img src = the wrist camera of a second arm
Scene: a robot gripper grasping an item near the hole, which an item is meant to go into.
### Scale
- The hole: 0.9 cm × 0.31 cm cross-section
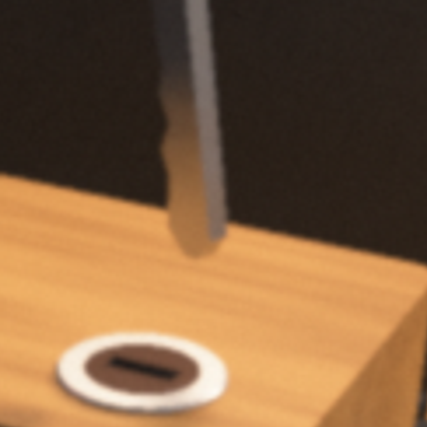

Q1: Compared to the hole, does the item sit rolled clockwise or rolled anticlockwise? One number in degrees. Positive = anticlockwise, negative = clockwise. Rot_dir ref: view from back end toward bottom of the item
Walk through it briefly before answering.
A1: Across its bottom, its midline runs from (190, 258) to (207, 251)
Matched to the hole, that would run from (194, 259) to (203, 251)
So it's rolled about 29° clockwise
So: -29
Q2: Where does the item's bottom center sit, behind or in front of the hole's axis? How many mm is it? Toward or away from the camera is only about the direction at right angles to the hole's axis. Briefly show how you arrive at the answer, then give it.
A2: Bottom at (199, 255), hole at (142, 368)
Gap along the axis ≈ 14.2 mm
Pushed straight in, it lands at (192, 363)
Its miss has a component of 7.8 px away from the viewer
Scale that way ≈ 3.59 px/mm
Offset = 7.8 / 3.59 = 2.2 mm
So: behind, 2.2 mm
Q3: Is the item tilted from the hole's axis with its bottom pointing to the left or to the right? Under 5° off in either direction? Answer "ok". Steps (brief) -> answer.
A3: Bottom at (199, 255)
20 mm back along its center line: (182, 86)
If it were straight, that would be at (208, 86)
The difference has a component of 26.7 px to the left
At about 8.97 px/mm, that's 26.7 / 8.97 = 3.0 mm
Its back end leans asin(3.0 / 20) = 9° that way, so its bottom points to the right
So: right
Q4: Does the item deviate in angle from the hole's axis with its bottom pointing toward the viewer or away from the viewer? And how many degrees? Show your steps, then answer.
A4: If it were straight, the item would be seen about 68° from end-on
It's seen about 69° from end-on
Its back end leans 69 - 68 = 1° away from the viewer, so its bottom points toward the viewer
So: toward, 1°
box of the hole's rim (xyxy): [103, 355, 181, 381]
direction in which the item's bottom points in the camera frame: [0.08, 0.85, 0.51]
